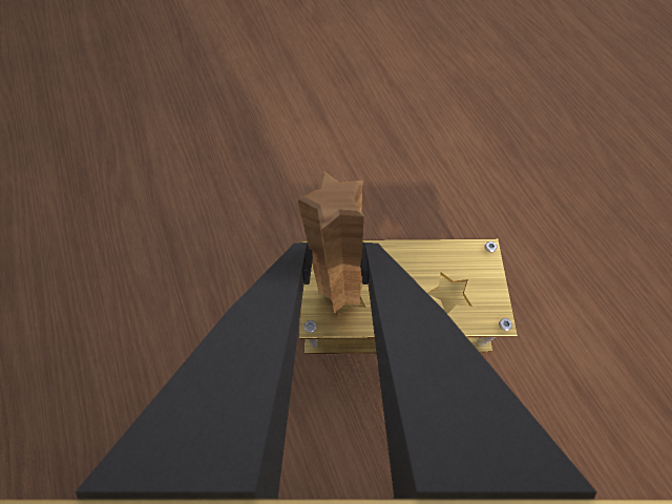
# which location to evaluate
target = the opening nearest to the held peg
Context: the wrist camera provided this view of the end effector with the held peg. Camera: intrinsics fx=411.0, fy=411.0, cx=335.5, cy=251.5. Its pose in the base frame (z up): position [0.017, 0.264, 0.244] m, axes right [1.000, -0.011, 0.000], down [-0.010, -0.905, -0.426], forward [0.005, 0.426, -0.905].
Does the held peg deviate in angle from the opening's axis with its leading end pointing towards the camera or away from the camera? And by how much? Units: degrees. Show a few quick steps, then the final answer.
If it were straight, the held peg would be seen about 19° from end-on
It's seen about 20° from end-on
Its rear end leans 20 - 19 = 1° away from the camera, so its leading end points towards the camera
=> towards, 1 degree
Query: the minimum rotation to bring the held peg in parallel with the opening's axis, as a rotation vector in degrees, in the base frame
[0, 2, 0]
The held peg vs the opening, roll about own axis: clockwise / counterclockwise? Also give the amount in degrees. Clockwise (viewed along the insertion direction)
clockwise, 1 degree
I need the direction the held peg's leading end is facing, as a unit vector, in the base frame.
[0.04, 0.00, -1.00]
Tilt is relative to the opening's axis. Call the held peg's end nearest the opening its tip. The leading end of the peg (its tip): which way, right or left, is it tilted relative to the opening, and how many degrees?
Right, 2°
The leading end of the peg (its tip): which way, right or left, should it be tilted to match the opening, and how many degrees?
Left, 2°
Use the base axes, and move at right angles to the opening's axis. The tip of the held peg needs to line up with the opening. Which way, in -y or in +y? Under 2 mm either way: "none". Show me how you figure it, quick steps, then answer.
Move right ≈ 2.3 mm, along [1.00, -0.07, 0.00]
Move away from the camera ≈ 0.8 mm, along [0.07, 1.00, 0.00]
y: 2.3 × -0.07 + 0.8 × 1.0 = 0.6 mm
=> none
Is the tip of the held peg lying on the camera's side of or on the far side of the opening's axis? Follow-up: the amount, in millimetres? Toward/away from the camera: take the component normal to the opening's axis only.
camera's side, 0.8 mm
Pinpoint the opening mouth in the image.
[345, 293]
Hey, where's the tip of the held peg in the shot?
[341, 293]
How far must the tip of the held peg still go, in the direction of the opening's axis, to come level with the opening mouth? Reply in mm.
2.7 mm
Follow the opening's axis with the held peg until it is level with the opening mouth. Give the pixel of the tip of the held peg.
[341, 295]
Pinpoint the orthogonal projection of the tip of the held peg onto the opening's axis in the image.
[345, 292]
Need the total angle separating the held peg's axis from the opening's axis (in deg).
2 degrees
